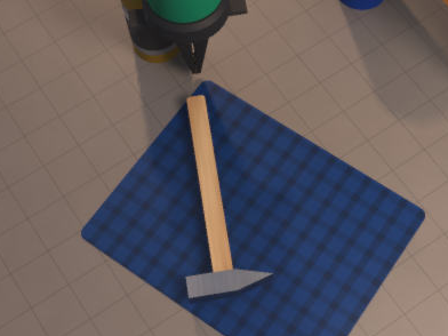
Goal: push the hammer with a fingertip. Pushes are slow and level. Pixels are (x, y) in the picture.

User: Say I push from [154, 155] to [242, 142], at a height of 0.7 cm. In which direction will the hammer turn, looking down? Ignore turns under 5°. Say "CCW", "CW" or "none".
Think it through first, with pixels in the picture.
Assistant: In the picture, it goes mostly right.
The center of mass is at [220, 270].
The push's line passes above the center of mass.
Pushing right, above the center of mass, turns it clockwise.
Answer: CW
